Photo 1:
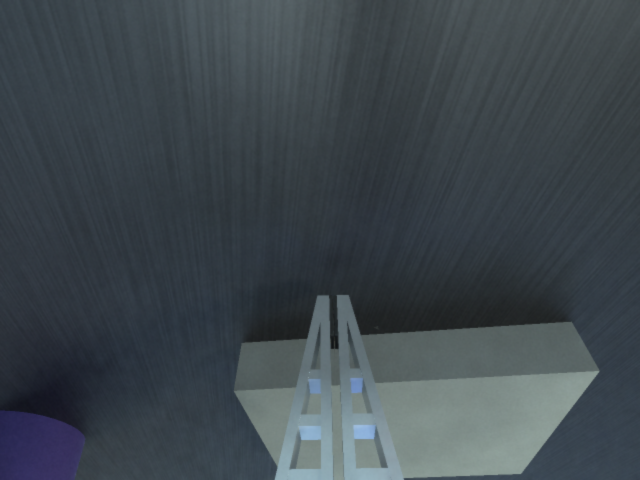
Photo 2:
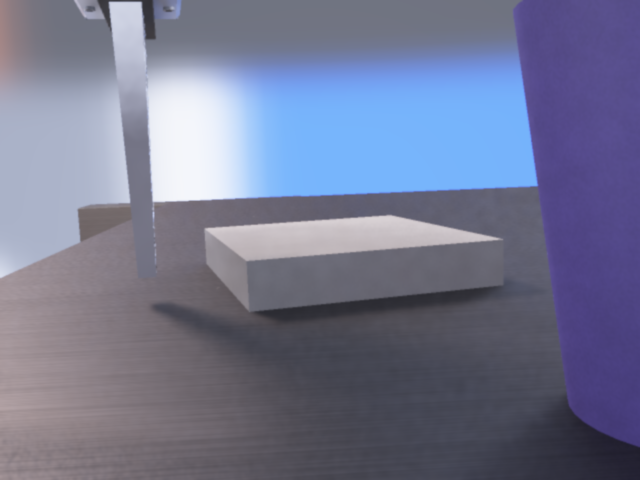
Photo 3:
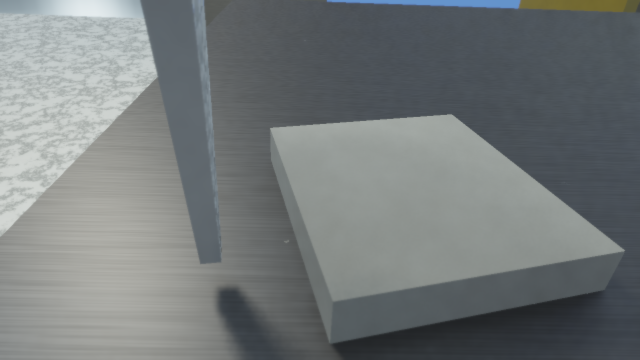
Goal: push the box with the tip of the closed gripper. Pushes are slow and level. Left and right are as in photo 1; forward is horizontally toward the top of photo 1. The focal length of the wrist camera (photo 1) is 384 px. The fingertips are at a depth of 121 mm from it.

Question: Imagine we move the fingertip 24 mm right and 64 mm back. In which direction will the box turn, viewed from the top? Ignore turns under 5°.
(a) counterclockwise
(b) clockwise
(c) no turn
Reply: c

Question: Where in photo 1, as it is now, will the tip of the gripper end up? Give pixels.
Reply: [385, 395]

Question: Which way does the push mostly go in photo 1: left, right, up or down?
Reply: down

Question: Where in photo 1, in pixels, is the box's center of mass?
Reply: [401, 417]
